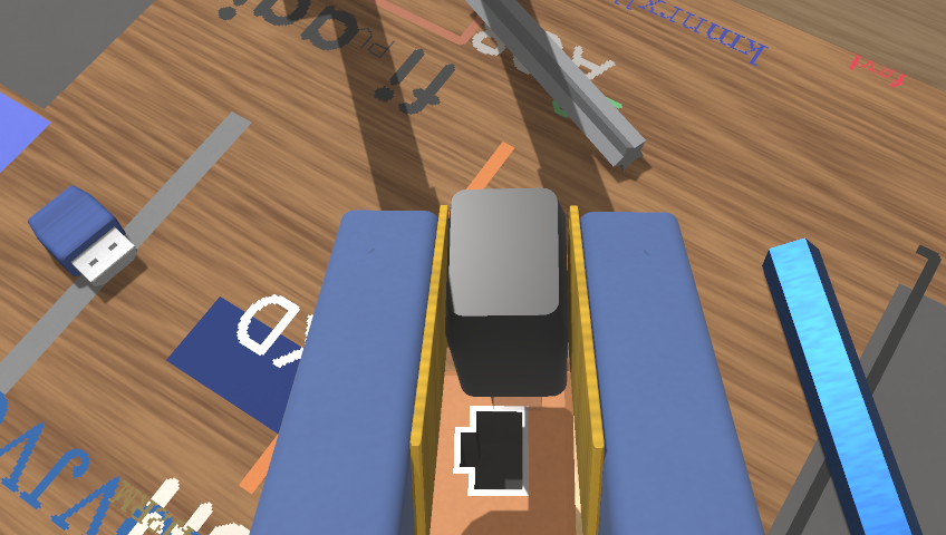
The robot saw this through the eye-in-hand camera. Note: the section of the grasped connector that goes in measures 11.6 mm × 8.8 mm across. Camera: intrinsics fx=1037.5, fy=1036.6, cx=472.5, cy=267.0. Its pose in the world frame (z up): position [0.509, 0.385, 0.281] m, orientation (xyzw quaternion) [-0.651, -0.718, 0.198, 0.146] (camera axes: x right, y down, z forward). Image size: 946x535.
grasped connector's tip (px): [518, 370]
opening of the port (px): [498, 450]
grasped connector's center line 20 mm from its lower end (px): [512, 319]
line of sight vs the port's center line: 18 degrees
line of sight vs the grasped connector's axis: 18 degrees
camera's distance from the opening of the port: 15.5 cm
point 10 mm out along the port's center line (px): [496, 426]
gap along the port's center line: 14.1 mm
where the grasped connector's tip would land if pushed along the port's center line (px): [519, 406]
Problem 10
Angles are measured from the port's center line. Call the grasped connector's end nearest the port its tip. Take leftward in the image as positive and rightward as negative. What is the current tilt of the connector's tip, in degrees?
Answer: -2°
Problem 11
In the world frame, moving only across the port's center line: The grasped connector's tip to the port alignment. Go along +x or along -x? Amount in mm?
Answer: 7.0 mm +x
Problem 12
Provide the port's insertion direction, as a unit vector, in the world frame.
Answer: [0.00, 0.00, -1.00]
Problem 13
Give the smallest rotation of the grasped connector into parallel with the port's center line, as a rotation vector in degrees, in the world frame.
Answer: [-1, -5, 0]
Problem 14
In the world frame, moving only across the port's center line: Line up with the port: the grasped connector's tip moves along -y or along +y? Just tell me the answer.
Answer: -y
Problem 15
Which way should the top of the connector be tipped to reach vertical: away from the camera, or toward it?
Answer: away
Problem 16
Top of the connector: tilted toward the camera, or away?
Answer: Toward
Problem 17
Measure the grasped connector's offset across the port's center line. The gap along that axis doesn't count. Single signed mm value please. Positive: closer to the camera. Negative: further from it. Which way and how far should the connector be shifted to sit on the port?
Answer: 6.6
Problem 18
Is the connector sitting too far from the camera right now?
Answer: Yes
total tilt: 5 degrees
